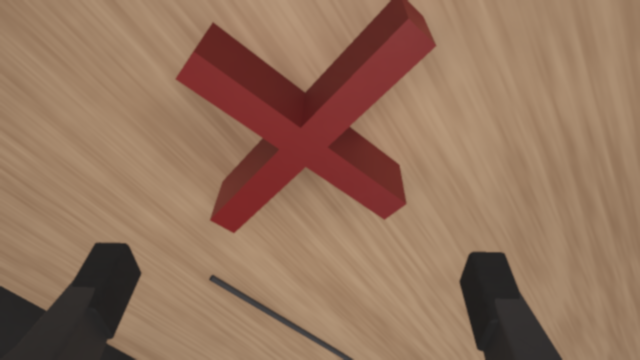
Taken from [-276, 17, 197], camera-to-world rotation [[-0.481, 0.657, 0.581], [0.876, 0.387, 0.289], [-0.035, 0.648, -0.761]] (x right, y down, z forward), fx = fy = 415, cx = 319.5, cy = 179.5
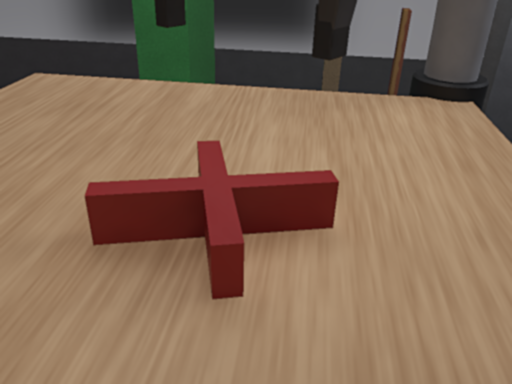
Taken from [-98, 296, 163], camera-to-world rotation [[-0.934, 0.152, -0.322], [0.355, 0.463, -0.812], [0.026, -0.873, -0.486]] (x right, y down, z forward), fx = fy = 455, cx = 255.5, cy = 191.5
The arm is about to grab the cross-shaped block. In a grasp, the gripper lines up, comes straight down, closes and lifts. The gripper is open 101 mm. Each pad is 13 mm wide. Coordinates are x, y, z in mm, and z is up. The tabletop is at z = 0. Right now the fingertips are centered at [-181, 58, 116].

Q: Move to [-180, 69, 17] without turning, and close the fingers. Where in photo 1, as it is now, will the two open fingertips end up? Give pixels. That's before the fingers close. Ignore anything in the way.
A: [232, 111] and [434, 114]

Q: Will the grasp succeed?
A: Yes.

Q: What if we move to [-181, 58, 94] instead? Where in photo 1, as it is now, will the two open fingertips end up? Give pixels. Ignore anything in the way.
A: [159, 209] and [448, 215]

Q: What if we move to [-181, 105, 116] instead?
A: [275, 305] and [573, 314]

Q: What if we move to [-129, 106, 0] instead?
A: [262, 183] and [424, 187]

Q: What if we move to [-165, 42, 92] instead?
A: [108, 216] and [383, 222]

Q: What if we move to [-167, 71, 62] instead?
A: [204, 189] and [435, 194]

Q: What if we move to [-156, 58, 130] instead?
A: [102, 335] and [417, 345]
